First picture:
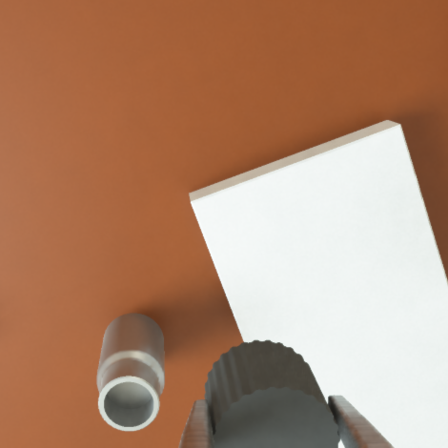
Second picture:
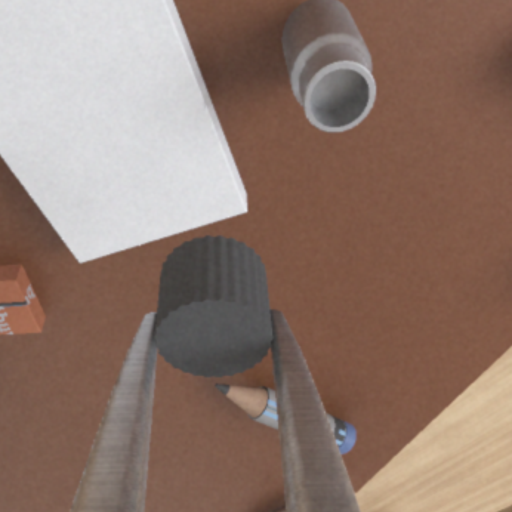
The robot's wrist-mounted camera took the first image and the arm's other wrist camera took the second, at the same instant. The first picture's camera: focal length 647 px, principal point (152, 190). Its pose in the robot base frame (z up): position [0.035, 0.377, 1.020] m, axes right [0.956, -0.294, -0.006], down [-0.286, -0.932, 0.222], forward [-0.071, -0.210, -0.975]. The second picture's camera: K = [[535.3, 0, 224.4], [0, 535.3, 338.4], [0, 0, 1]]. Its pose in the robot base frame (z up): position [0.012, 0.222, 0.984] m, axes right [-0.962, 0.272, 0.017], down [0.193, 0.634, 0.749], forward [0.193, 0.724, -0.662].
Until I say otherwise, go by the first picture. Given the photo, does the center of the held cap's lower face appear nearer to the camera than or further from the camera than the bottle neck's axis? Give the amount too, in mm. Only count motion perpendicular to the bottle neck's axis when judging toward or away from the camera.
22.2 mm nearer
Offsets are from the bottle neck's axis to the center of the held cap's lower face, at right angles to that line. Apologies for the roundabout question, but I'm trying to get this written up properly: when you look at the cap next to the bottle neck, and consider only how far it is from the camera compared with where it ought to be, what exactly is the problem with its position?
It's too close to the camera
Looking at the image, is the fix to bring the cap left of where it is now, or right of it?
The fix is to bring it left.
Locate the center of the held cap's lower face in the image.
(259, 390)
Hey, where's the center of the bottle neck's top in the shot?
(128, 404)
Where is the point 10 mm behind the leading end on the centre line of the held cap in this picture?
(267, 417)
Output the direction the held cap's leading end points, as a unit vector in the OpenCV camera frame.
[0.01, -0.22, 0.98]
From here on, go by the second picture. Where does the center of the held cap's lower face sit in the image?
(213, 277)
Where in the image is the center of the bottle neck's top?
(339, 99)
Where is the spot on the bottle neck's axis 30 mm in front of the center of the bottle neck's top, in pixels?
(363, 167)
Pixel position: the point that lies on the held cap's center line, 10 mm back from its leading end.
(213, 309)
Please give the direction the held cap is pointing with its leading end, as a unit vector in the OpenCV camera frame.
[-0.02, -0.75, 0.66]
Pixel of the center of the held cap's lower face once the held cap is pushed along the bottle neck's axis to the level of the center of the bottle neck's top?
(213, 189)
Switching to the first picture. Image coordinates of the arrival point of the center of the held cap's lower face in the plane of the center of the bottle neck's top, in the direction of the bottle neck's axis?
(239, 321)
